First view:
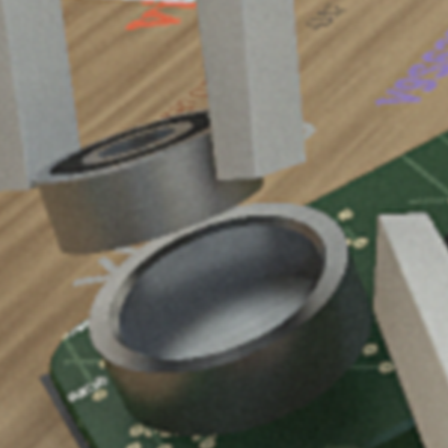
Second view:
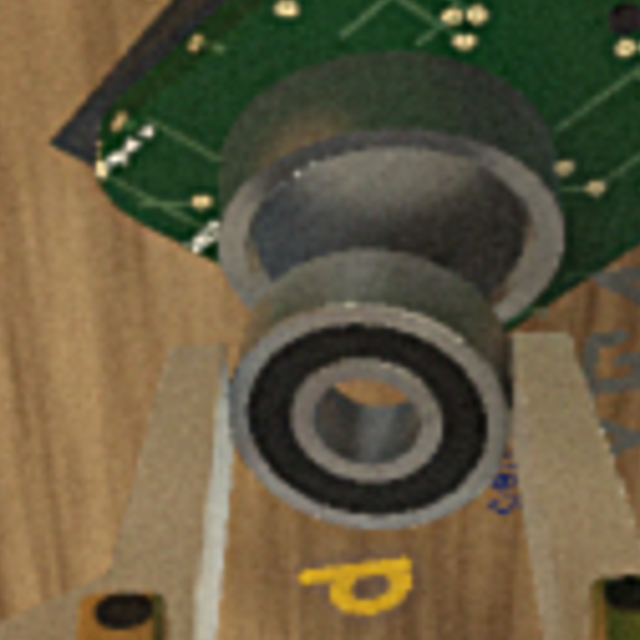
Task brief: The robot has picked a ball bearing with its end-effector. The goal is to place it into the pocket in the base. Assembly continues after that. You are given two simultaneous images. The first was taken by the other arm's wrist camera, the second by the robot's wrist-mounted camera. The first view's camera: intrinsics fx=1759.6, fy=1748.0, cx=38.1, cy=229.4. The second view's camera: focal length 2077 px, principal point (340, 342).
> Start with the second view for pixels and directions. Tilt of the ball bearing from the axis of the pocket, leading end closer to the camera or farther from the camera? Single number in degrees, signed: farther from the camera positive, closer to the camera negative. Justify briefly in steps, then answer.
Leading end at (377, 364)
10 mm back along its center line: (366, 422)
If it were straight, that would be at (380, 443)
The difference has a component of 17.1 px closer to the camera
At about 5.78 px/mm, that's 17.1 / 5.78 = 3.0 mm
Its back end leans asin(3.0 / 10) = 17° that way, so its leading end points farther from the camera
=> 17
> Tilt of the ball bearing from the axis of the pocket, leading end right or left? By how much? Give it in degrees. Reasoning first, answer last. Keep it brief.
Leading end at (377, 364)
10 mm back along its center line: (366, 422)
If it were straight, that would be at (380, 443)
The difference has a component of 12.7 px left
At about 10.05 px/mm, that's 12.7 / 10.05 = 1.3 mm
Its back end leans asin(1.3 / 10) = 7° that way, so its leading end points right
=> Right, 7°
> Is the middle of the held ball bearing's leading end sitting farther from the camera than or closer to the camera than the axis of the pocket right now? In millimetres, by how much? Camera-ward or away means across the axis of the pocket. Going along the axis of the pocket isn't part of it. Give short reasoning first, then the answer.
The second view: leading end at (377, 364), pocket at (391, 248)
The first view: leading end at (161, 213), pocket at (215, 284)
Let g be the gap along the axis, d the offset away from the second view's camera, and s the offset to the right in the second view
s ≈ -1.9 mm
In the second view it looks 12.0 mm out along the axis: 0.76 g + 0.65 d = 12.0
In the first view it looks 11.3 mm out along the axis: 0.84 g - 0.43 d - 0.32 s = 11.3
Solving: g = 13.9 mm, d = 2.2 mm
=> Farther, 2.2 mm
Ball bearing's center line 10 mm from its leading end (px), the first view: (136, 142)
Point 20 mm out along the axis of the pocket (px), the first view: (164, 164)
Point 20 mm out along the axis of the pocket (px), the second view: (397, 398)
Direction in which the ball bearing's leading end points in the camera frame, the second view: [0.12, -0.57, 0.81]
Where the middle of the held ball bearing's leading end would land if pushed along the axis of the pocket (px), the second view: (373, 262)
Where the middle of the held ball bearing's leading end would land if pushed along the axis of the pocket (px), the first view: (196, 295)
